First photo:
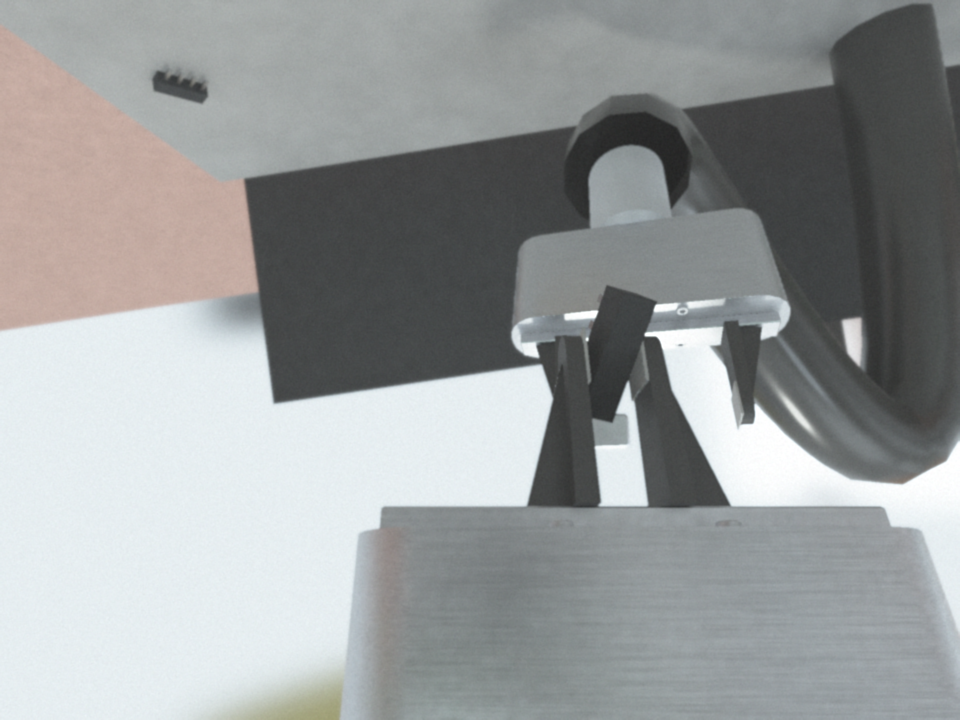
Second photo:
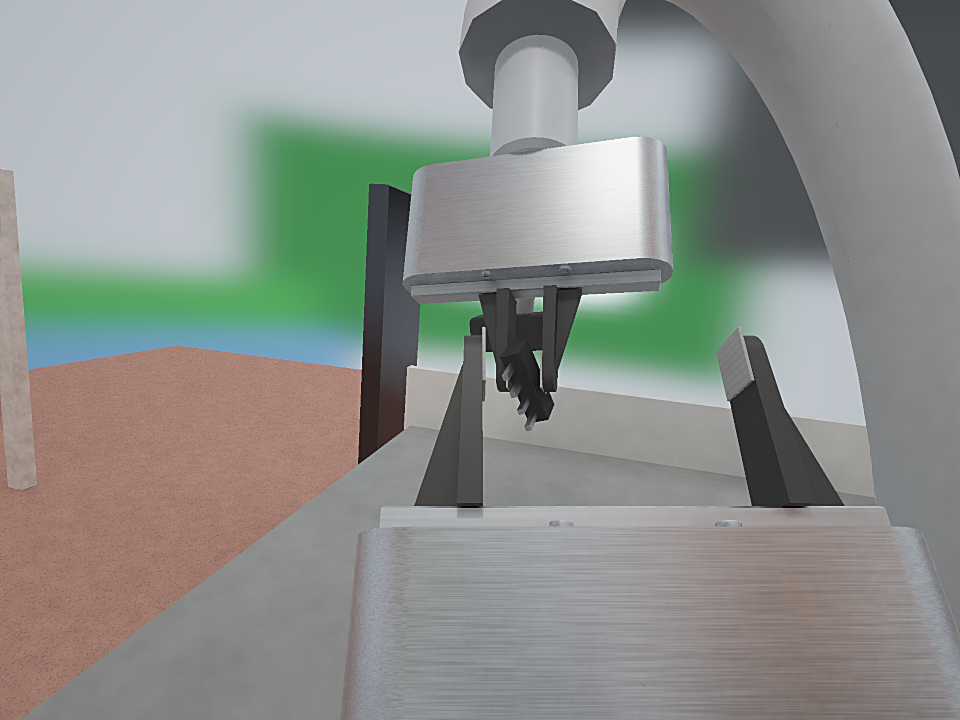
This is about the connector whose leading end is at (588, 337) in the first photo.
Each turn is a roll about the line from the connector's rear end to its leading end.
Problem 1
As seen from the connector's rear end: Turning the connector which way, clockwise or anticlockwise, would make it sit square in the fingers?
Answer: anticlockwise
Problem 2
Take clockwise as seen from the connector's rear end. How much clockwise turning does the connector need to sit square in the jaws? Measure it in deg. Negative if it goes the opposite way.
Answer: -15.8
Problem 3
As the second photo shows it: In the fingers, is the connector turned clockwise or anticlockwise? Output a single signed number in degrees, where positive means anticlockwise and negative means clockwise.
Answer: 15.8
